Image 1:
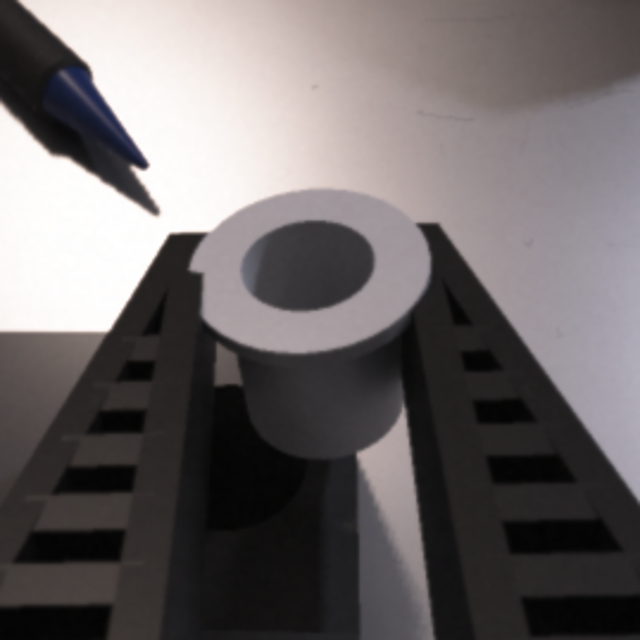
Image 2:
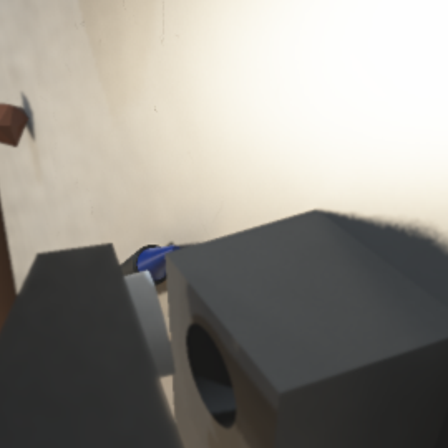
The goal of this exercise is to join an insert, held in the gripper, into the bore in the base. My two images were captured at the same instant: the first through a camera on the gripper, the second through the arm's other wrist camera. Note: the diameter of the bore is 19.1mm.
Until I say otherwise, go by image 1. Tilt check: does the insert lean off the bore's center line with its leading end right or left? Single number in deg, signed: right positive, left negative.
4
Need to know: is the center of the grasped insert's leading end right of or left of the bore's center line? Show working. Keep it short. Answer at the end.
Leading end at (325, 395), bore at (227, 454)
Gap along the axis ≈ 6.7 mm
Pushed straight in, it lands at (325, 424)
Its miss has a component of 100.7 px right
Scale that way ≈ 8.53 px/mm
Offset = 100.7 / 8.53 = 11.8 mm
Answer: right
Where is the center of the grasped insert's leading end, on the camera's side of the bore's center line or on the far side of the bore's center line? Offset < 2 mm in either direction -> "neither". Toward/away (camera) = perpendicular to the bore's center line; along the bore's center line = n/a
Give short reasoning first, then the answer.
Image 1: leading end at (325, 395), bore at (227, 454)
Image 2: leading end at (160, 322), bore at (209, 375)
Let g be the gap along the axis, d the offset away from image 1's camera, and s the offset to the right in image 1
s ≈ 11.8 mm
In image 1 it looks 4.5 mm out along the axis: 0.46 g + 0.88 d - 0.1 s = 4.5
In image 2 it looks 4.6 mm out along the axis: 0.95 g + 0.23 d - 0.21 s = 4.6
Solving: g = 6.7 mm, d = 2.9 mm
Answer: far side
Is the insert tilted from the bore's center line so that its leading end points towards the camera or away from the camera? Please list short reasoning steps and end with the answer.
If it were straight, the insert would be seen about 30° from end-on
It's seen about 40° from end-on
Its back end leans 40 - 30 = 10° away from the camera, so its leading end points towards the camera
Answer: towards
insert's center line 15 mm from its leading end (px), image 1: (312, 301)
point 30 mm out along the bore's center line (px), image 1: (200, 306)
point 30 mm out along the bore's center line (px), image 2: (43, 429)
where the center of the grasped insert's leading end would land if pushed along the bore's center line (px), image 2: (198, 310)
